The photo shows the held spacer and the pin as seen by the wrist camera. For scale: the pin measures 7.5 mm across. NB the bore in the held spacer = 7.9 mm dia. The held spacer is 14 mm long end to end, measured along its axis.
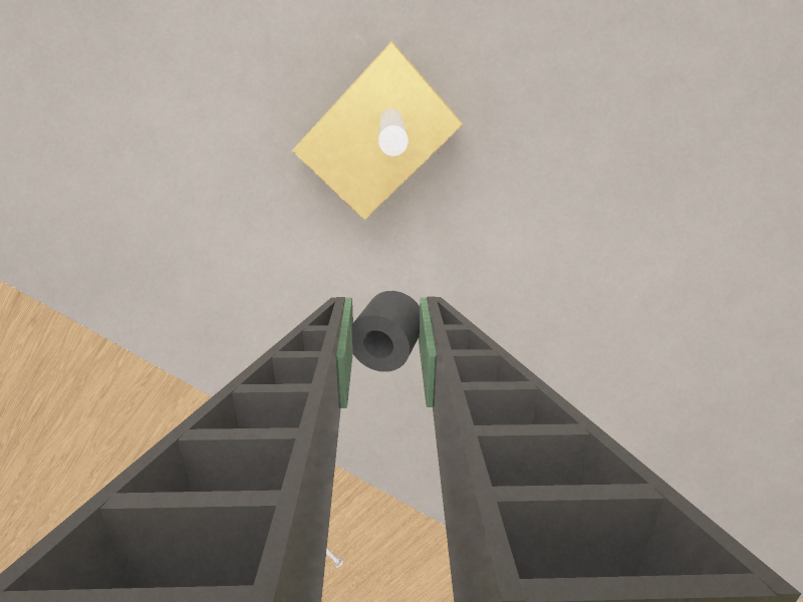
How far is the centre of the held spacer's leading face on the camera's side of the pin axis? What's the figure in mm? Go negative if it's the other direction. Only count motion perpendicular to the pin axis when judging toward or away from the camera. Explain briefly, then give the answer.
Leading end at (395,317), pin at (393,140)
Gap along the axis ≈ 13.2 mm
Pushed straight on, it lands at (394,295)
Its miss has a component of 153.8 px away from the camera
Scale that way ≈ 3.49 px/mm
Offset = 153.8 / 3.49 = 44.1 mm
So: -44.1

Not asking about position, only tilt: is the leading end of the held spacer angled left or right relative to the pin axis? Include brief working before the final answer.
Leading end at (395,317)
10 mm back along its center line: (383,335)
If it were straight, that would be at (396,336)
The difference has a component of 12.7 px left
At about 3.94 px/mm, that's 12.7 / 3.94 = 3.2 mm
Its rear end leans asin(3.2 / 10) = 19° that way, so its leading end points right
So: Right
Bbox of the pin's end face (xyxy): [378, 125, 407, 155]
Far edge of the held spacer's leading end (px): (397,342)
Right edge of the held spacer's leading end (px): (424,320)
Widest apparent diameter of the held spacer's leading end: 59 px
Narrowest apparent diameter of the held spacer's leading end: 49 px
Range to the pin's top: 13.0 cm
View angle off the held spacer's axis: 34°
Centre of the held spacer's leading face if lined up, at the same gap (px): (394,149)
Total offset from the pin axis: 44.0 mm
